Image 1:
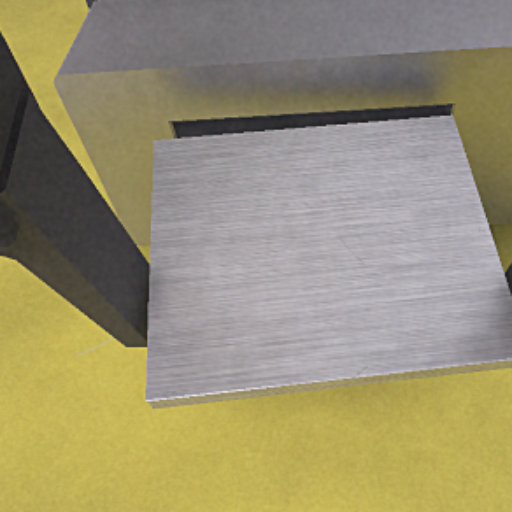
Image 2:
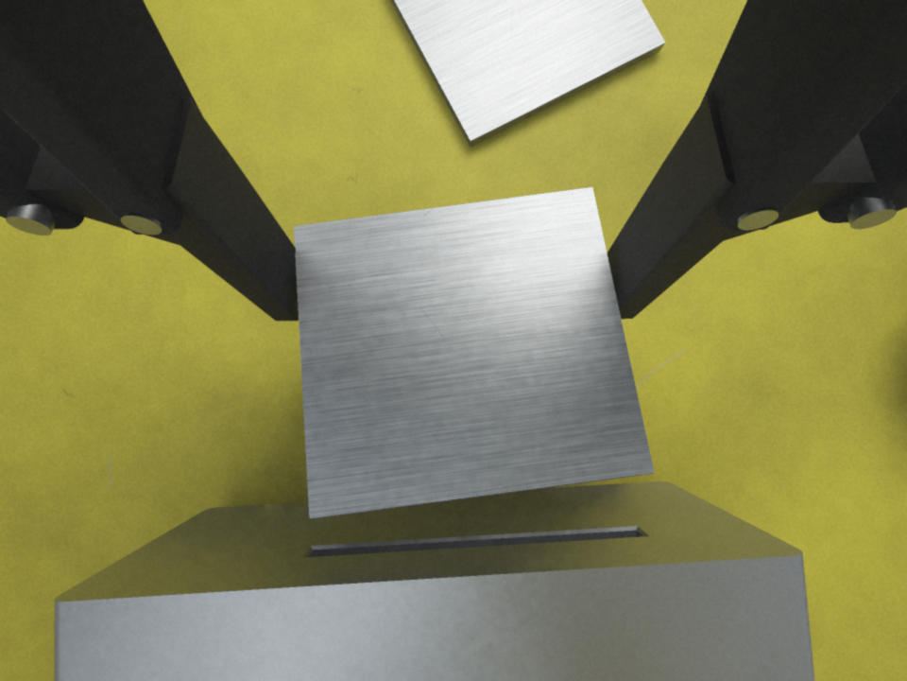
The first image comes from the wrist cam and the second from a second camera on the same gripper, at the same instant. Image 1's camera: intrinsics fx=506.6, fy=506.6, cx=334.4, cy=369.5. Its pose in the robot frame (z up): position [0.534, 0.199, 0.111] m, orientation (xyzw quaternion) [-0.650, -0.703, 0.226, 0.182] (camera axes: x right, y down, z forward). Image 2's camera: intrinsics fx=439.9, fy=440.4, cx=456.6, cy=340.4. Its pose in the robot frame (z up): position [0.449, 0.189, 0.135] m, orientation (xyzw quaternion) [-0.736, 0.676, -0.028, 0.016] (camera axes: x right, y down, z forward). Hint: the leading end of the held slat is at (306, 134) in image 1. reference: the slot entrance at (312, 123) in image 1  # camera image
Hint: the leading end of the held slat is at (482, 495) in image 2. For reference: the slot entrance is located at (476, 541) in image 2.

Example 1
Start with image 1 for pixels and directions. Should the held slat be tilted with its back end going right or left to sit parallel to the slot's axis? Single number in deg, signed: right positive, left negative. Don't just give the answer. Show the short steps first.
Leading end at (306, 134)
50 mm back along its center line: (332, 317)
If it were straight, that would be at (310, 294)
The difference has a component of 22.1 px right
At about 5.38 px/mm, that's 22.1 / 5.38 = 4.1 mm
Its back end leans asin(4.1 / 50) = 5° that way, so its leading end points left
Answer: -5

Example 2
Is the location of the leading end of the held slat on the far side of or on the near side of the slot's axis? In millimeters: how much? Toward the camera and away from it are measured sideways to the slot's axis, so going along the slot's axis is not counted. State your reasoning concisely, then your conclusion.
Image 1: leading end at (306, 134), slot at (312, 123)
Image 2: leading end at (482, 495), slot at (476, 541)
Let g be the gap along the axis, d the offset away from image 1's camera, and s the offset to the right in image 1
s ≈ -1.6 mm
In image 1 it looks 2.2 mm out along the axis: 0.5 g + 0.86 d + 0.01 s = 2.2
In image 2 it looks 8.4 mm out along the axis: 0.93 g + 0.36 d = 8.4
Solving: g = 10.4 mm, d = -3.5 mm
Answer: Near side, 3.5 mm

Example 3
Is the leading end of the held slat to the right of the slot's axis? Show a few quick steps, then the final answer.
Leading end at (306, 134), slot at (312, 123)
Gap along the axis ≈ 10.4 mm
Pushed straight in, it lands at (305, 110)
Its miss has a component of 6.6 px left
Scale that way ≈ 4.03 px/mm
Offset = 6.6 / 4.03 = 1.6 mm
Answer: No

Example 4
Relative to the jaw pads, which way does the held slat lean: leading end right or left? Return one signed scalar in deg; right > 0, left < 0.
-7

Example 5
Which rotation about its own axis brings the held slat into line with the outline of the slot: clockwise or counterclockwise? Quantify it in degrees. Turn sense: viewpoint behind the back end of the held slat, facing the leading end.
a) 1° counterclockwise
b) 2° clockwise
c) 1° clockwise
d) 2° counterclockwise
d

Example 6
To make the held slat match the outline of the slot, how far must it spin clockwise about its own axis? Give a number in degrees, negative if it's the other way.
-2

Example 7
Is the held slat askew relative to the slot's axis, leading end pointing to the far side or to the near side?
Near side

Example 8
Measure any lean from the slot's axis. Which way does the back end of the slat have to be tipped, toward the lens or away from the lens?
Toward the lens
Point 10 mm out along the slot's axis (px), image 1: (313, 147)
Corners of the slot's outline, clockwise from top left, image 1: (171, 123), (452, 105), (449, 124), (177, 141)
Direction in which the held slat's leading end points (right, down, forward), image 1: [-0.13, -0.90, 0.42]
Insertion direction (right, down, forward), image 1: [-0.05, -0.83, 0.55]
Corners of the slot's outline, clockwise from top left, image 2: (312, 546), (635, 527), (645, 535), (305, 556)
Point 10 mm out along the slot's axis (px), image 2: (473, 492)
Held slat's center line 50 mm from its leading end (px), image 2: (451, 265)
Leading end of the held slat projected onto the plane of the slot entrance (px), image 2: (484, 547)

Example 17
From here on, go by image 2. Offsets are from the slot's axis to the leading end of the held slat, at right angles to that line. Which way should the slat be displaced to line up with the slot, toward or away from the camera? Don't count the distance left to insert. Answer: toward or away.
away
